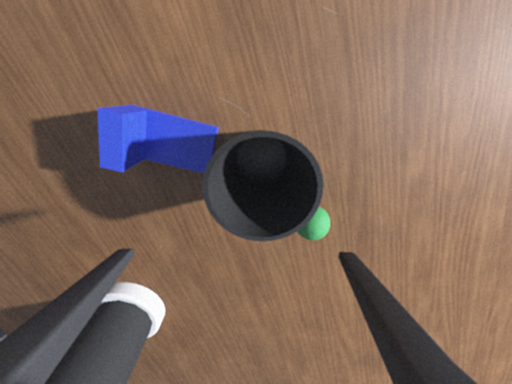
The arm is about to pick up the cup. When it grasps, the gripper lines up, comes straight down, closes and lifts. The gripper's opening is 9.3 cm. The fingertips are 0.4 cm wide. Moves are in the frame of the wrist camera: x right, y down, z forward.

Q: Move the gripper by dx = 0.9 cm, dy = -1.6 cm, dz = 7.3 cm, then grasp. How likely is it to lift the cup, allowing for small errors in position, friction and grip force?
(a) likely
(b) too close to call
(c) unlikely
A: b

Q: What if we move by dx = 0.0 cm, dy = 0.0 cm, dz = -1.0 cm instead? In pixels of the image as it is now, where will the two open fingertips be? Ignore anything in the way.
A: [121, 257] and [347, 261]

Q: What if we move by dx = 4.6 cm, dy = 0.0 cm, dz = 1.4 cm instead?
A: [237, 244] and [416, 246]

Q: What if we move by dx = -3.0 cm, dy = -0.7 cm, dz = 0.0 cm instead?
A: [68, 236] and [272, 239]

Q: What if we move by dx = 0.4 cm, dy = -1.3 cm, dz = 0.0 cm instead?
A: [143, 222] and [347, 224]

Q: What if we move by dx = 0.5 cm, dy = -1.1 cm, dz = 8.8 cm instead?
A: [197, 210] and [306, 212]

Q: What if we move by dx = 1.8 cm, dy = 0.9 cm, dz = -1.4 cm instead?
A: [161, 284] and [399, 288]

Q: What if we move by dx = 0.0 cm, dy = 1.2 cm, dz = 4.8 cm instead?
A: [173, 250] and [311, 252]

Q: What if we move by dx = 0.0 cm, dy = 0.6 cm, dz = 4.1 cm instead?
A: [169, 243] and [314, 245]
